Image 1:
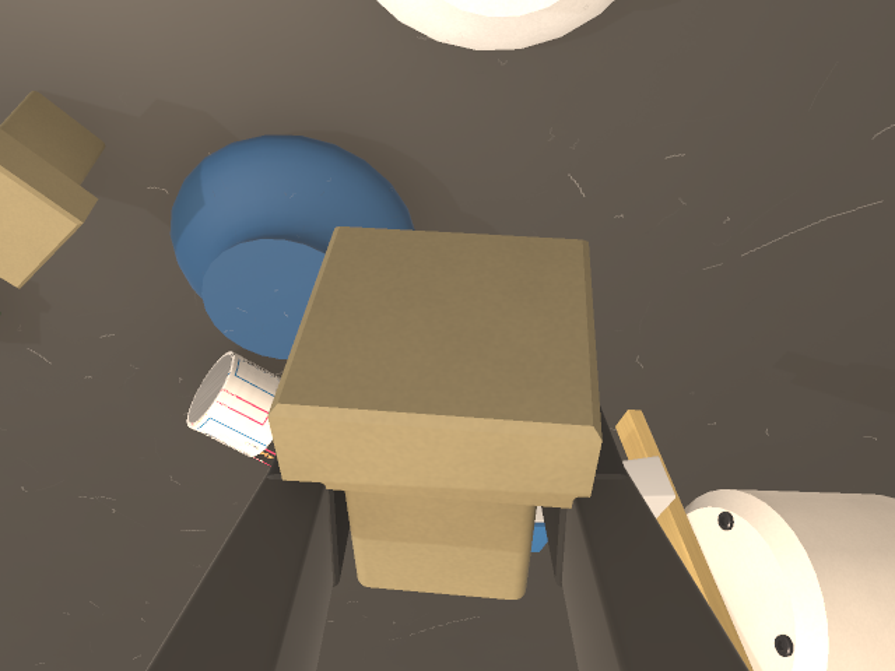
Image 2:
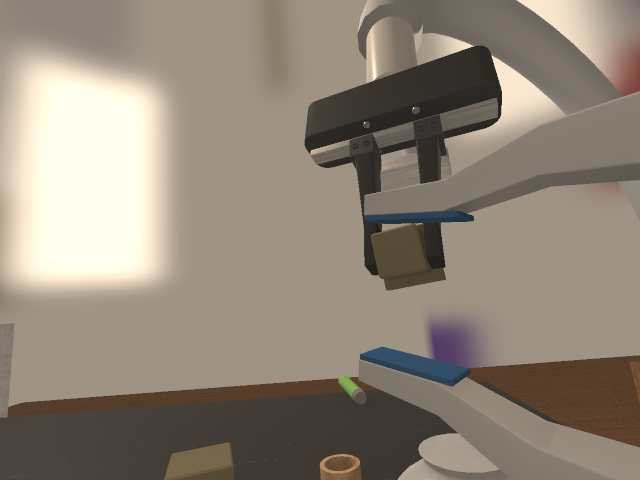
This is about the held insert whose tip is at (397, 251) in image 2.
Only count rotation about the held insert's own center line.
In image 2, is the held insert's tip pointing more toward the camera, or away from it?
Toward
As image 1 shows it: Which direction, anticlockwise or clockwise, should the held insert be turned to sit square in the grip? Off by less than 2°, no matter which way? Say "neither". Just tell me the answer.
Anticlockwise
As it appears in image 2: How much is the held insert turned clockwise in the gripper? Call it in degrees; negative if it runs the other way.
-5
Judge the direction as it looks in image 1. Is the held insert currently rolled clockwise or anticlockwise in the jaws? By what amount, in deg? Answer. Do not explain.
Clockwise, 5°
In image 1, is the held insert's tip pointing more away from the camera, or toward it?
Away
